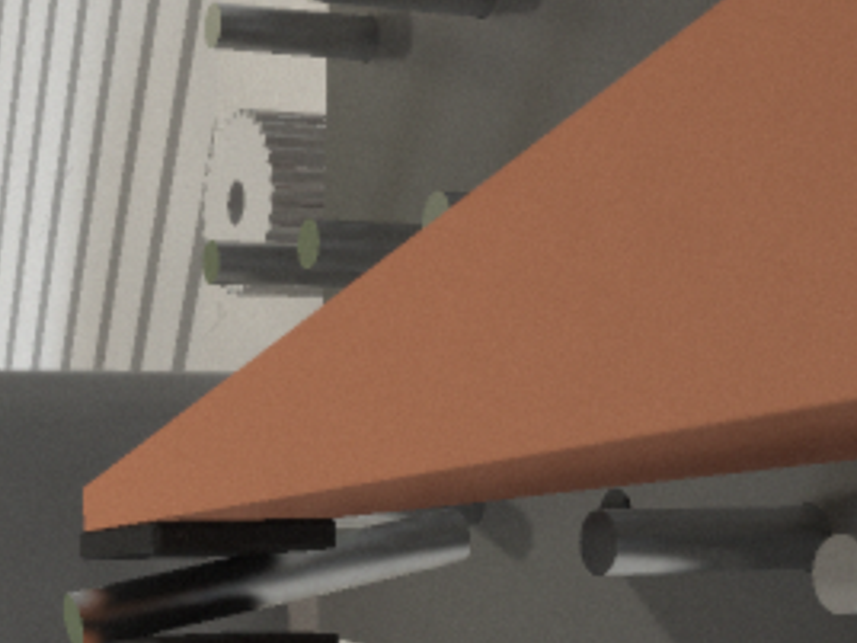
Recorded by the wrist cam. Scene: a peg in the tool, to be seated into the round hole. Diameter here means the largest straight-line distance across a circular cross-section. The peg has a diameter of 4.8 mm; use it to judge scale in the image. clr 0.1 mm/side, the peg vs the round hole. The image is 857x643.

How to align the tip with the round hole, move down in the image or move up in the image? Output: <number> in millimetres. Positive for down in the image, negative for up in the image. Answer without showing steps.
-1.2
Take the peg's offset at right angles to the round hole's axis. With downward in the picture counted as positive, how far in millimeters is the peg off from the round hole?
+1.2 mm
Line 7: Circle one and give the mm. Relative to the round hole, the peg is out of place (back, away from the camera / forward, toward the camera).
Back, away from the camera, 3.7 mm
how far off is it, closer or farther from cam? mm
farther, 3.7 mm
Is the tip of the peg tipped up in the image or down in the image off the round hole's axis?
Up
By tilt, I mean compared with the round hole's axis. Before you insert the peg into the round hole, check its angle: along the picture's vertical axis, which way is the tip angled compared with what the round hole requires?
Up
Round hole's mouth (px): (615, 517)
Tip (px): (456, 534)
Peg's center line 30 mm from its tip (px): (137, 608)
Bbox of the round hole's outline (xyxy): [599, 488, 632, 545]
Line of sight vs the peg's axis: 62°
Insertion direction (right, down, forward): [0.93, -0.04, 0.36]
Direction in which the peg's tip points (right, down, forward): [0.92, -0.22, 0.34]
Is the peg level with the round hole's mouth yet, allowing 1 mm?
No
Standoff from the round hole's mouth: 13.9 mm
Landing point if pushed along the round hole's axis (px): (591, 531)
